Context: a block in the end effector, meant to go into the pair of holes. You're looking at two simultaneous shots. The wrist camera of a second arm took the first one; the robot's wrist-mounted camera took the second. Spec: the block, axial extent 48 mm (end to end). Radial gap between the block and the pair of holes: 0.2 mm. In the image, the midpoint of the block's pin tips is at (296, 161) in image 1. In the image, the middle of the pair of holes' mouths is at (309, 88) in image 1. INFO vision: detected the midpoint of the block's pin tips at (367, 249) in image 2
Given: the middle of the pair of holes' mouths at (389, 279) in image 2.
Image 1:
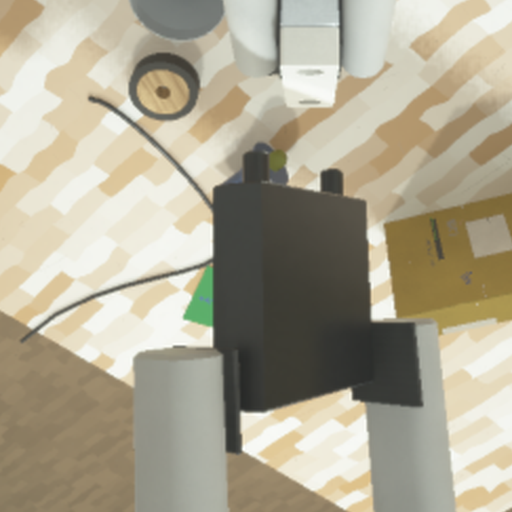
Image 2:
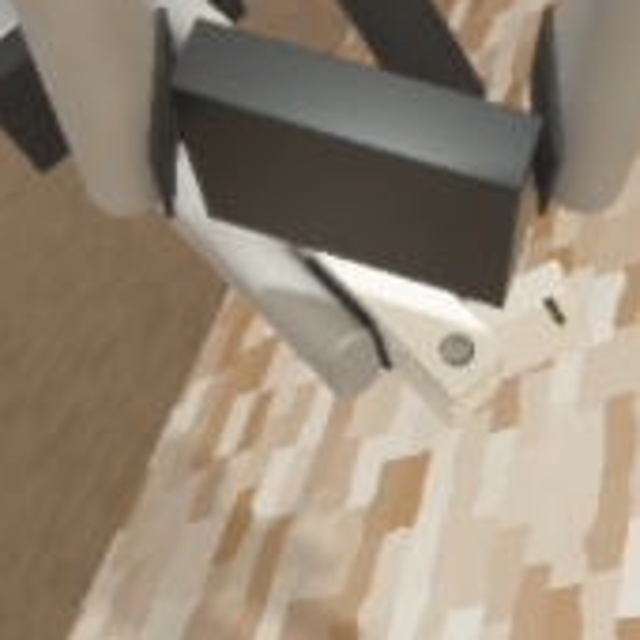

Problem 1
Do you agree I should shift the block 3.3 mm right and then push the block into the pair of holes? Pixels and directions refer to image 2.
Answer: No. Swing the block's rear end 3° towards the camera, pivoting on its leading end. Twist it 29° clockwise, as seen from its rear end. Then make that move, and push it straight in.
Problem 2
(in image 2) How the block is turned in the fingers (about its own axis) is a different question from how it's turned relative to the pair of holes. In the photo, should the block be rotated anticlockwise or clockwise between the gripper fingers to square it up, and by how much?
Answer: It should be rotated 20° anticlockwise between the fingers.
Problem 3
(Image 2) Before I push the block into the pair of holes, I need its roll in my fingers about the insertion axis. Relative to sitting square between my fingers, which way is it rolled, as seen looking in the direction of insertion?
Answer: Clockwise
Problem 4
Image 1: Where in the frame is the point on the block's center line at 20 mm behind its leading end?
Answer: (299, 255)
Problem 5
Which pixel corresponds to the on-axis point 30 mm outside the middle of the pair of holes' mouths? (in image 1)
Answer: (309, 223)
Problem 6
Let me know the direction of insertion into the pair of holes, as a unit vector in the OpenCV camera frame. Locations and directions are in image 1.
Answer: [0.00, -0.97, 0.22]
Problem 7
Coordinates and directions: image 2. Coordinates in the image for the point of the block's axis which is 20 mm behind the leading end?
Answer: (362, 194)
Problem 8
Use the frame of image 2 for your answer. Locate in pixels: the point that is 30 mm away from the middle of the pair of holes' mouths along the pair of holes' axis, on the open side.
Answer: (385, 213)
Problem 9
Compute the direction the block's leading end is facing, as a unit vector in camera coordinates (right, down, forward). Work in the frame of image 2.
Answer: [0.04, 0.39, 0.92]
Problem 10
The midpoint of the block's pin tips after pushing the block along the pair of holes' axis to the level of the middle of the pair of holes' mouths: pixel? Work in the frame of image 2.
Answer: (370, 283)
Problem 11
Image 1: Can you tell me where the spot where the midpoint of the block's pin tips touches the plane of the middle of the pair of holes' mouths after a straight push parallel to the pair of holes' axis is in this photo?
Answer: (296, 87)
